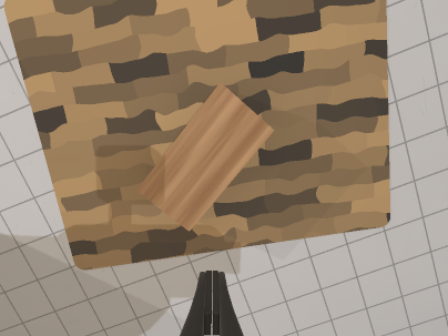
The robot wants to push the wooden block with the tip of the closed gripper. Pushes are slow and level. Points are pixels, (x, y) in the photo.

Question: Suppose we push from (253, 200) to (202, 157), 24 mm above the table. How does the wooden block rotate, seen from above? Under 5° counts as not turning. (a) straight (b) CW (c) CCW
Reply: a
